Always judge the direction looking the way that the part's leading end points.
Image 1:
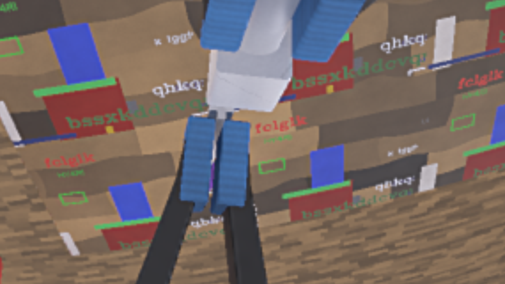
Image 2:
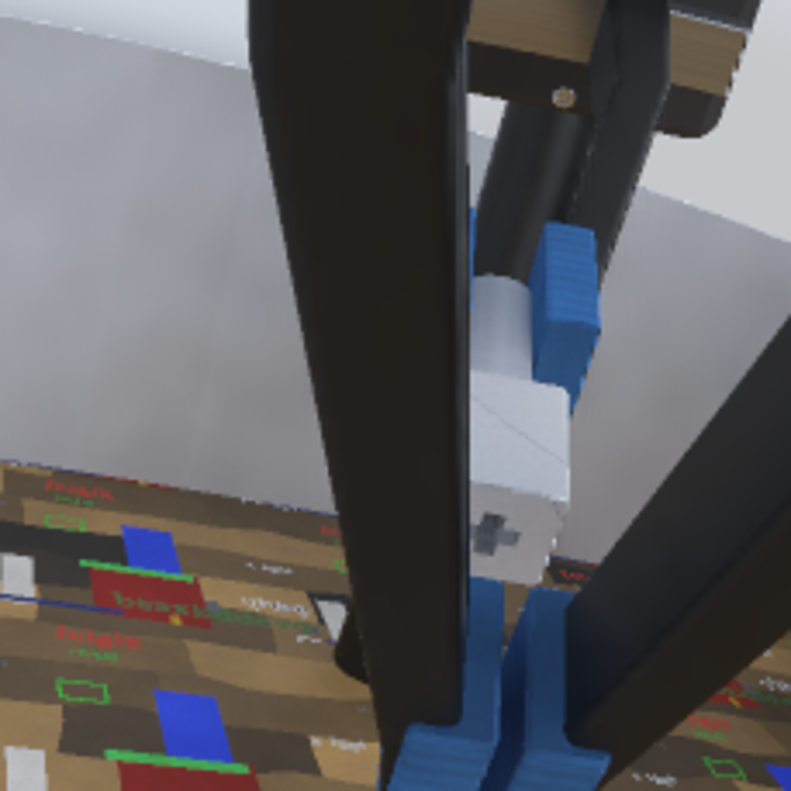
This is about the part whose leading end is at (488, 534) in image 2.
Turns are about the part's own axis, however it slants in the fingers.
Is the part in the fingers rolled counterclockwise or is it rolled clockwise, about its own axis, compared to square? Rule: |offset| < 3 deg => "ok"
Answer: ok
